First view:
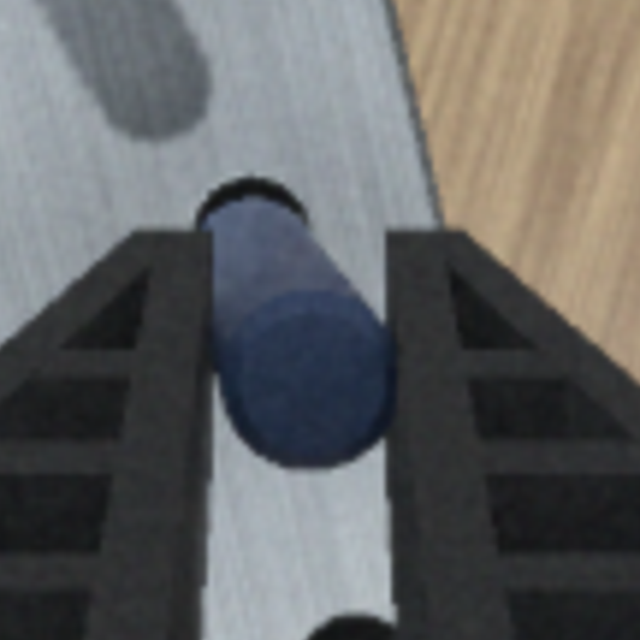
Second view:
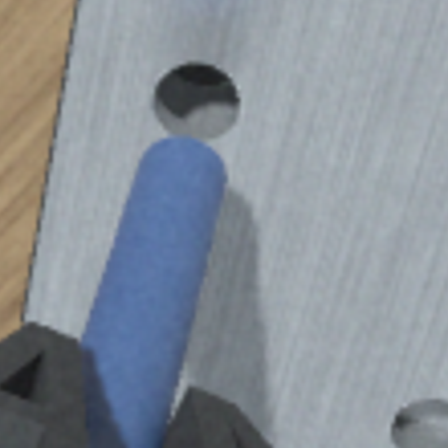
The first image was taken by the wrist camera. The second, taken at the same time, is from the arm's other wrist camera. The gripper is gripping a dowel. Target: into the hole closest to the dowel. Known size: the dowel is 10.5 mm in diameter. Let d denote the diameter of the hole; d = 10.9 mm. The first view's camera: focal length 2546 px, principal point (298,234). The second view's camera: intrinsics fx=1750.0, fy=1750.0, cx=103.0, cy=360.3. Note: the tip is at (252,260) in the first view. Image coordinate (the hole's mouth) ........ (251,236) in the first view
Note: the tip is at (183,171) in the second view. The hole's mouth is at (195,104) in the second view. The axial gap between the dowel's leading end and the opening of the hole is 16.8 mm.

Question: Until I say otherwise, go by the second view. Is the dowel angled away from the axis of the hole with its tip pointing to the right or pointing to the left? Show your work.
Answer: Tip at (183,171)
30 mm back along its center line: (142,315)
If it were straight, that would be at (154,314)
The difference has a component of 11.2 px to the left
At about 9.79 px/mm, that's 11.2 / 9.79 = 1.1 mm
Its back end leans asin(1.1 / 30) = 2° that way, so its tip points to the right
Final answer: right
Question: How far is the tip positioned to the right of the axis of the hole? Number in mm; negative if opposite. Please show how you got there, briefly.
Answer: Tip at (183,171), hole at (195,104)
Gap along the axis ≈ 16.8 mm
Pushed straight in, it lands at (197,104)
Its miss has a component of 1.4 px to the right
Scale that way ≈ 8.09 px/mm
Offset = 1.4 / 8.09 = 0.2 mm
Final answer: 0.2
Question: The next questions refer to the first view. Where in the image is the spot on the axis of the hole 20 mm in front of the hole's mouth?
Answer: (255,264)
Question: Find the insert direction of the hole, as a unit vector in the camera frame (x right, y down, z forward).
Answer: [-0.03, -0.11, 0.99]
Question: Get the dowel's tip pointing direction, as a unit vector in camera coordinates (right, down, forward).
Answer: [-0.07, -0.09, 0.99]
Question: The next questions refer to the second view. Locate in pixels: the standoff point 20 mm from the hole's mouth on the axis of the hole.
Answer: (179,184)
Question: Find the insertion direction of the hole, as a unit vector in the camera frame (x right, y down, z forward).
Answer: [0.14, -0.58, 0.81]
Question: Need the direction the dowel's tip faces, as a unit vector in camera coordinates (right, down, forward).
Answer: [0.18, -0.58, 0.80]
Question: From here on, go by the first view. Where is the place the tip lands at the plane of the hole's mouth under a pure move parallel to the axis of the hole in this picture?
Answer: (249,237)
